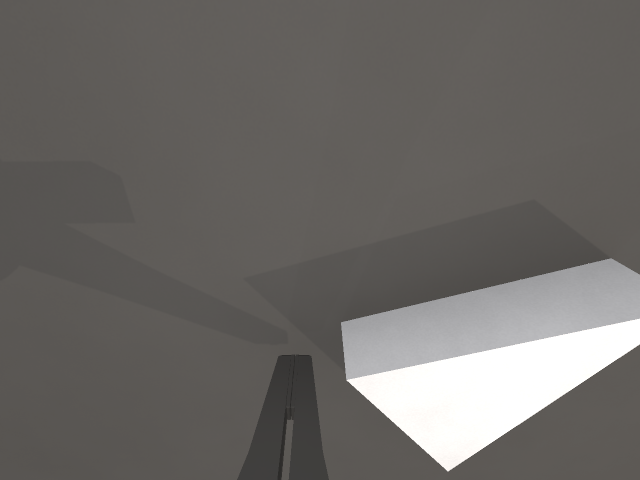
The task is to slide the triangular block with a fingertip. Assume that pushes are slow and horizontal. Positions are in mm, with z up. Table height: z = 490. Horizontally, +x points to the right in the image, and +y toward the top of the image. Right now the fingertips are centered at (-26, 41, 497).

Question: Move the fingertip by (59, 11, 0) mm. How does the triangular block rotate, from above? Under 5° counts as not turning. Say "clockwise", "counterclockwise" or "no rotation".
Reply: clockwise

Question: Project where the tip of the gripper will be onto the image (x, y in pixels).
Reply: (443, 340)

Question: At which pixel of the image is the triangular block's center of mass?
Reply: (466, 364)
